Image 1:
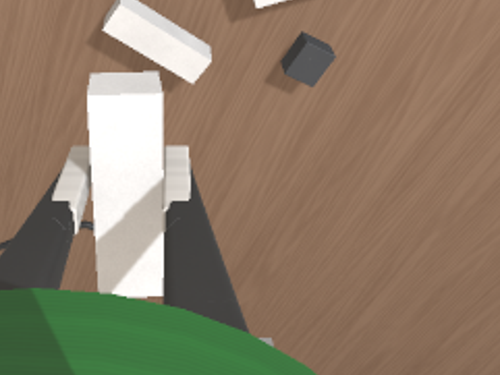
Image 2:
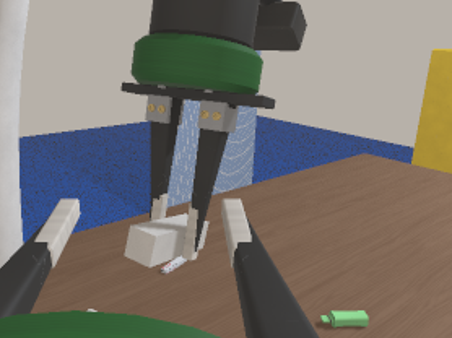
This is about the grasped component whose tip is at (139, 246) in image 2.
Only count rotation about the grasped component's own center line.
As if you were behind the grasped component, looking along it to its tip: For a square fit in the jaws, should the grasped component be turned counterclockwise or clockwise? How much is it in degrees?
5° clockwise
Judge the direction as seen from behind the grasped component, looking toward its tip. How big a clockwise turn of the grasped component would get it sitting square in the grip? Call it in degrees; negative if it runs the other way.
5
